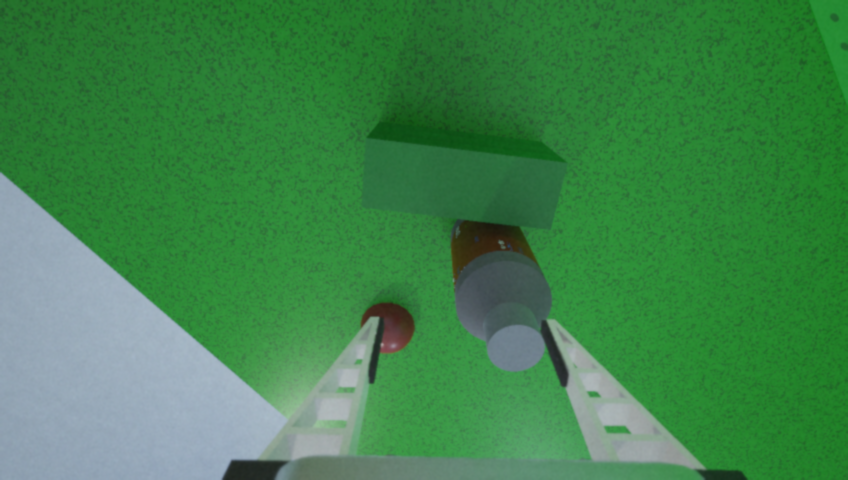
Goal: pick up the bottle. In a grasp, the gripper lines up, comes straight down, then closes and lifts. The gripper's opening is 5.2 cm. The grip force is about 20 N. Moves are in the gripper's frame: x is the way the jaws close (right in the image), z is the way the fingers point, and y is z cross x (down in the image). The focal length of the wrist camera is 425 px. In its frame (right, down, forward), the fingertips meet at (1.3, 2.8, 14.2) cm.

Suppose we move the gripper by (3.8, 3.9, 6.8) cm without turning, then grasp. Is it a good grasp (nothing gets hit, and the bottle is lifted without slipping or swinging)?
No.

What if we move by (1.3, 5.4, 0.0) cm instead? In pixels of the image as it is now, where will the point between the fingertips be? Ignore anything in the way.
(489, 441)

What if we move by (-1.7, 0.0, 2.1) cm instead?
(413, 291)
